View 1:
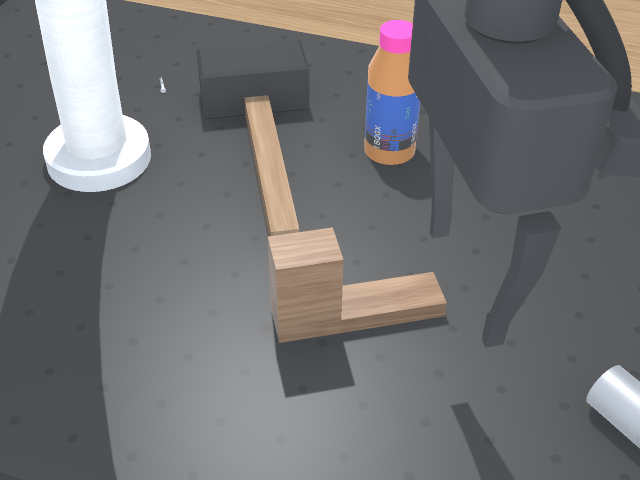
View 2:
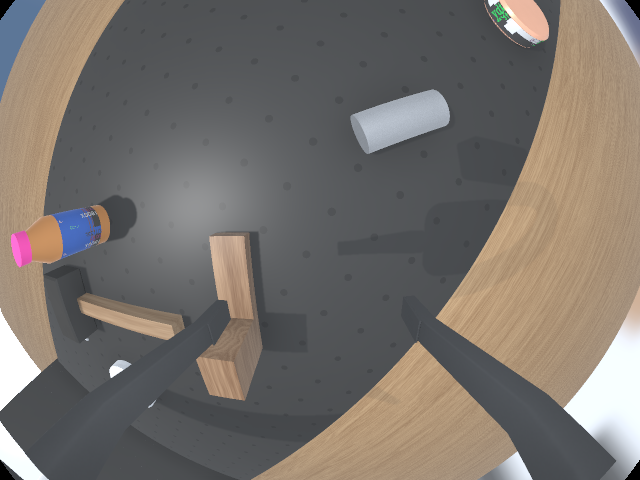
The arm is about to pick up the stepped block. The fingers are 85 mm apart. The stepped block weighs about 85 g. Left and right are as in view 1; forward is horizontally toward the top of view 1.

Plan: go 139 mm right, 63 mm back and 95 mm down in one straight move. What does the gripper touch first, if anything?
The solid steel rod
